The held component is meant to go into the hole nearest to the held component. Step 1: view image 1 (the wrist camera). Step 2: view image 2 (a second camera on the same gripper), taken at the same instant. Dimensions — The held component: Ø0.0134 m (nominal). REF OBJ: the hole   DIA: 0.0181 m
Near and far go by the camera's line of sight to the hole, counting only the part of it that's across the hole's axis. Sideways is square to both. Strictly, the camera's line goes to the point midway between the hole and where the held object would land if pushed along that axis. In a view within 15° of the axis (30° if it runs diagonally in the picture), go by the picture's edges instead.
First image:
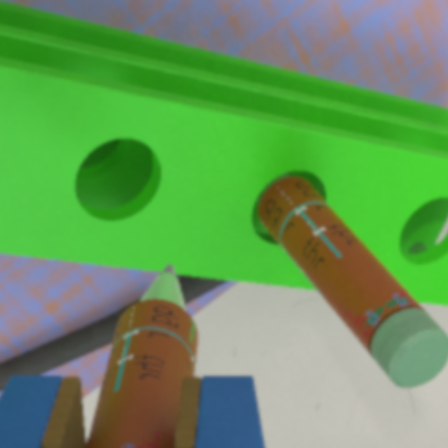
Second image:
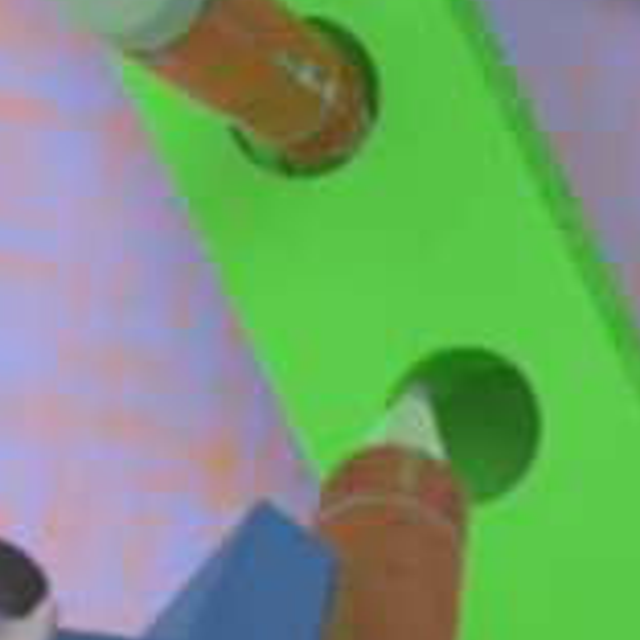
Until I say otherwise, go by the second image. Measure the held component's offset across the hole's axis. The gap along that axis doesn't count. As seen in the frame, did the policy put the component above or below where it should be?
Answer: Above

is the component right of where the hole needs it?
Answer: yes

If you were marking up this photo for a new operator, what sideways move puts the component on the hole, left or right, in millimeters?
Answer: Left, 1.9 mm

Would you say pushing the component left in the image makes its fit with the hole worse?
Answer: No

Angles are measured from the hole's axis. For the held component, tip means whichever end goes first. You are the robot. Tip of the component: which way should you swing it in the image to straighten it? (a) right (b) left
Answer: a

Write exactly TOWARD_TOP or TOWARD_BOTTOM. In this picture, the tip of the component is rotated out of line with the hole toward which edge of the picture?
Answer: TOWARD_TOP
